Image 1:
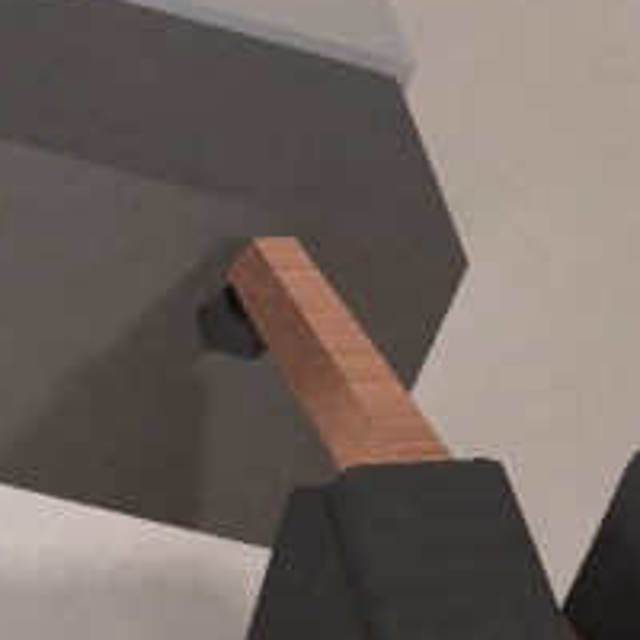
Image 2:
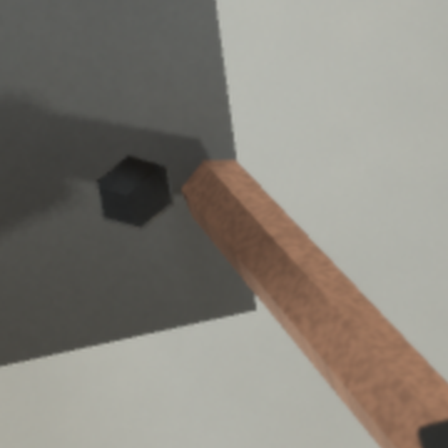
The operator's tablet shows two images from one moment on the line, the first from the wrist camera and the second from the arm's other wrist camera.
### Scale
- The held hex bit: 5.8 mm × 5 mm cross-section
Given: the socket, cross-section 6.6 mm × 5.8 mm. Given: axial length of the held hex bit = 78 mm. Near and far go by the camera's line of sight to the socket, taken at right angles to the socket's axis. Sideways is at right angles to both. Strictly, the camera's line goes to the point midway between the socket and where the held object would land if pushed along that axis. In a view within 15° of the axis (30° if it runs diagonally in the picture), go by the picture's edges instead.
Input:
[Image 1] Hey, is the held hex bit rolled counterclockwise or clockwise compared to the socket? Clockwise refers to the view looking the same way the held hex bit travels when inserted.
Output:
Counterclockwise

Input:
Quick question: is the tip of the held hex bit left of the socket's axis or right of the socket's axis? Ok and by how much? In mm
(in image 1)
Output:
2.1 mm right

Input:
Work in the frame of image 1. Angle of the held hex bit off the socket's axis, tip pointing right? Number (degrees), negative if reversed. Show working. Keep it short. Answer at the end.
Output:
Tip at (268, 271)
20 mm back along its center line: (359, 410)
If it were straight, that would be at (295, 449)
The difference has a component of 67.8 px right
At about 18.01 px/mm, that's 67.8 / 18.01 = 3.8 mm
Its tail end leans asin(3.8 / 20) = 11° that way, so its tip points left
=> -11

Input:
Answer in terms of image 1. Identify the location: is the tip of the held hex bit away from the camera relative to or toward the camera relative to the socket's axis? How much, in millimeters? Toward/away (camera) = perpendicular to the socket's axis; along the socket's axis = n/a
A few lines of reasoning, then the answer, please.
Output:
Image 1: tip at (268, 271), socket at (243, 323)
Image 2: tip at (212, 186), socket at (135, 193)
Let g be the gap along the axis, d the offset away from image 1's camera, and s the offset to the right in image 1
s ≈ 2.1 mm
In image 1 it looks -3.2 mm out along the axis: 0.53 g + 0.85 d - 0.02 s = -3.2
In image 2 it looks 5.8 mm across the axis (right is positive): -0.98 d + 0.22 s = 5.8
Solving: g = 2.8 mm, d = -5.4 mm
=> 5.4 mm toward

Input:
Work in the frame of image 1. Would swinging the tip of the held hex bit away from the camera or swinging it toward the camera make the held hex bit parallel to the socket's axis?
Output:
Toward

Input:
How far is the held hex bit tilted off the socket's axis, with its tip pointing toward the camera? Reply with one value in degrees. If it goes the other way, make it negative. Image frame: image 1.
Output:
-5

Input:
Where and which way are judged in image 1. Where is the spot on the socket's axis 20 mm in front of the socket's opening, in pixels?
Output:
(264, 501)

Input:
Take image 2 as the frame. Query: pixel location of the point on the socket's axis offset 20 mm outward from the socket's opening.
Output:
(190, 311)

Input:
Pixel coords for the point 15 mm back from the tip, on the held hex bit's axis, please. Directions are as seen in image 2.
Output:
(300, 286)

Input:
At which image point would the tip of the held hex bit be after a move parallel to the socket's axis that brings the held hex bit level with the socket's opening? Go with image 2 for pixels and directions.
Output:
(203, 172)

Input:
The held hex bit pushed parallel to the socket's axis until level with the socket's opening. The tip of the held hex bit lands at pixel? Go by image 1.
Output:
(264, 249)
